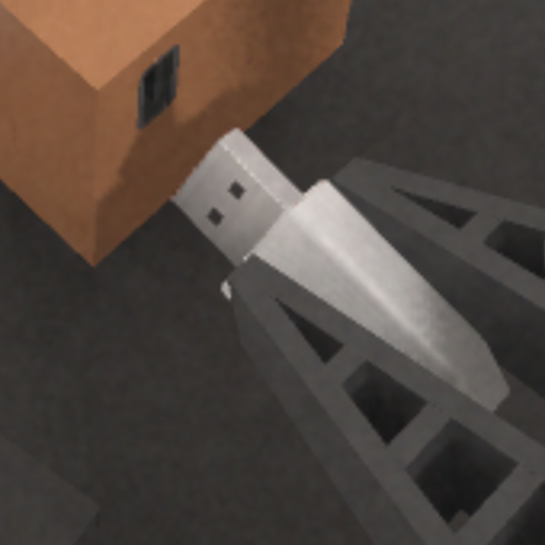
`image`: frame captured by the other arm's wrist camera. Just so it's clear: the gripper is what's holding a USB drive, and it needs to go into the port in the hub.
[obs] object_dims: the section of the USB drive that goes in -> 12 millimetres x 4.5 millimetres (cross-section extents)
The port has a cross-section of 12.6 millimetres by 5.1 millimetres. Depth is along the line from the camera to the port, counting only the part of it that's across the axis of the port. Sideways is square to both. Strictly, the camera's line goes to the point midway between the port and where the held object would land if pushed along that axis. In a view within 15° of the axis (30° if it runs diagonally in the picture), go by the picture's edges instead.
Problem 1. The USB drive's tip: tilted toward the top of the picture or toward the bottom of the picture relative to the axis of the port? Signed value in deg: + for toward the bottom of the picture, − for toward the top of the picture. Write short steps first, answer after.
Tip at (203, 162)
20 mm back along its center line: (318, 281)
If it were straight, that would be at (322, 269)
The difference has a component of 12.0 px toward the bottom of the picture
At about 8.44 px/mm, that's 12.0 / 8.44 = 1.4 mm
Its tail end leans asin(1.4 / 20) = 4° that way, so its tip points toward the top of the picture
Answer: -4
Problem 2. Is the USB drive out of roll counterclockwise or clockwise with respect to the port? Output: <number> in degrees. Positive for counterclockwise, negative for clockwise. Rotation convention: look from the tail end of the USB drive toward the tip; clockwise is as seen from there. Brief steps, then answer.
Across its tip, its midline runs from (179, 192) to (227, 132)
Matched to the port, that would run from (194, 180) to (212, 144)
So it's rolled about 28° clockwise
Answer: -28
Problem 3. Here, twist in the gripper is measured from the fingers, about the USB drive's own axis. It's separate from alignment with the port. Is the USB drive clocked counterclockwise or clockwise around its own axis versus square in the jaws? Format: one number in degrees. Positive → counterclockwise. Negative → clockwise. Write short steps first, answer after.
Across its tip, its midline runs from (179, 192) to (227, 132)
Square in the fingers, that would run from (194, 180) to (212, 144)
So it's rolled about 28° clockwise
Answer: -28
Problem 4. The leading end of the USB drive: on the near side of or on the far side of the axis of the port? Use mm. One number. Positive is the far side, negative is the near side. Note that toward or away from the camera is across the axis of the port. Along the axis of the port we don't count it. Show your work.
Tip at (203, 162), port at (157, 87)
Gap along the axis ≈ 11.5 mm
Pushed straight in, it lands at (137, 104)
Its miss has a component of 4.7 px to the near side
Scale that way ≈ 2.73 px/mm
Offset = 4.7 / 2.73 = 1.7 mm
Answer: -1.7
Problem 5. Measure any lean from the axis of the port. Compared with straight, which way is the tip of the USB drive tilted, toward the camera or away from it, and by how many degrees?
Toward the camera, 10°
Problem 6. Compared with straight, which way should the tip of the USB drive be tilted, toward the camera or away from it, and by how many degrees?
Away from the camera, 10°
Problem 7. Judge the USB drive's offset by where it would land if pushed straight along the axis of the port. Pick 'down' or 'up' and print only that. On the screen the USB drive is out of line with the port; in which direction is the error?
down
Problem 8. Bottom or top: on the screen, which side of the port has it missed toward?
bottom
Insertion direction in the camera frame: [-0.72, -0.56, 0.41]
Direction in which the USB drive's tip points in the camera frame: [-0.70, -0.67, 0.25]
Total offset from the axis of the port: 3.6 mm
